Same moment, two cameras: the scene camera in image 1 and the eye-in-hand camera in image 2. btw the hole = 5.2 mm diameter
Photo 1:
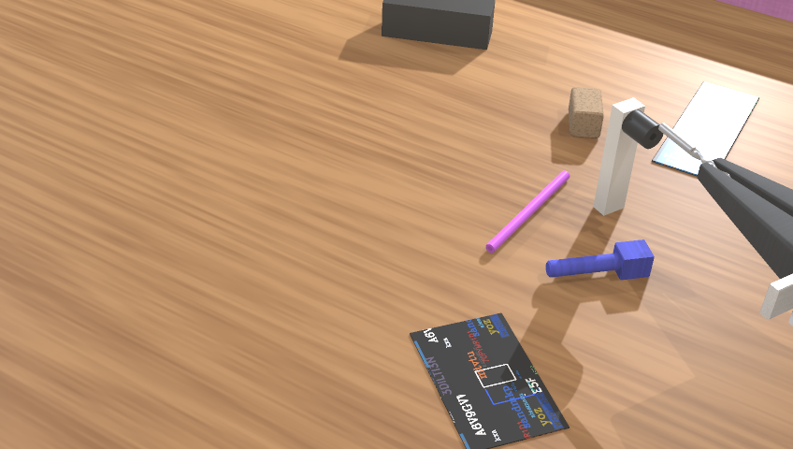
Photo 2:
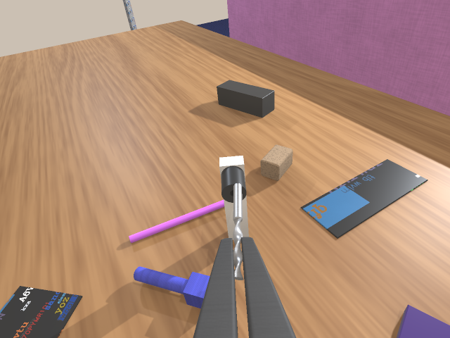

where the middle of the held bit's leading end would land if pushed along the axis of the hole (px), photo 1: [659, 124]
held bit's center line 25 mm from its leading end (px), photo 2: [237, 216]

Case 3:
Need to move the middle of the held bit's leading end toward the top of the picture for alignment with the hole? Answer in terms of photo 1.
no

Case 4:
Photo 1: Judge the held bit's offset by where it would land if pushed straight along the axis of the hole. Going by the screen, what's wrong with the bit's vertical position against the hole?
It's high
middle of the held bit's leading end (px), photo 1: [661, 126]
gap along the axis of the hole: 1.7 mm
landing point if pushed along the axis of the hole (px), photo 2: [237, 184]
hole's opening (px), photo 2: [234, 193]

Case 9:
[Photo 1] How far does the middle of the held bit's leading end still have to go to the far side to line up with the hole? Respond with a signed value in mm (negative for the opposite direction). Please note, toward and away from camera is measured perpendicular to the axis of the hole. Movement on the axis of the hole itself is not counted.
2.9
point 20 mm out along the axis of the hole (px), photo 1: [677, 155]
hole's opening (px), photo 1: [653, 137]
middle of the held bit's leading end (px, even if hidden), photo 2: [237, 185]

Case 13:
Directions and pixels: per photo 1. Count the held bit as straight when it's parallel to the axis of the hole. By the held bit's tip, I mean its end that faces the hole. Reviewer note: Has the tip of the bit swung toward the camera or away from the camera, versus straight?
The tip has swung 2° away from the camera.
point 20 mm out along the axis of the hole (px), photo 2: [235, 217]
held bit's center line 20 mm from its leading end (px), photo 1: [684, 144]
